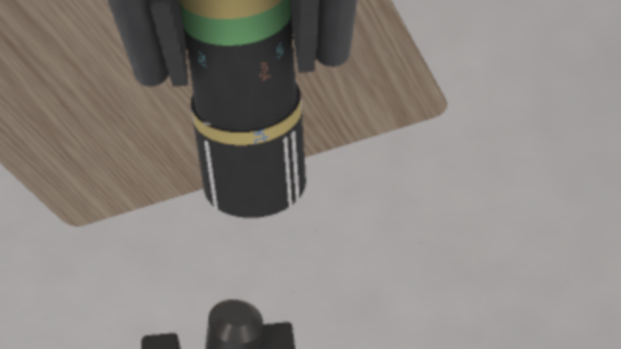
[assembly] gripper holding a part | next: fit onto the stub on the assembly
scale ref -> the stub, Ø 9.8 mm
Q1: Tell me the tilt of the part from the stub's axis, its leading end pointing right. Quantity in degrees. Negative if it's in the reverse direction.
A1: +10
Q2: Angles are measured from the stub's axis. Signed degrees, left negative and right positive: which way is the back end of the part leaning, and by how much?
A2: -10°
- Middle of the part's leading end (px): (254, 183)
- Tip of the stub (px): (236, 313)
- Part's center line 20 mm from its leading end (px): (243, 76)
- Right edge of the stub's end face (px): (253, 315)
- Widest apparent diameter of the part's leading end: 103 px
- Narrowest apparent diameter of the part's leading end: 69 px
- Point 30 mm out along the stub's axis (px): (254, 186)
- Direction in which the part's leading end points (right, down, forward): [0.13, 0.79, 0.60]
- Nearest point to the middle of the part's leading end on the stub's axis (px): (254, 182)
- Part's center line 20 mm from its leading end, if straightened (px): (269, 77)
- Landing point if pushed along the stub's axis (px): (236, 313)
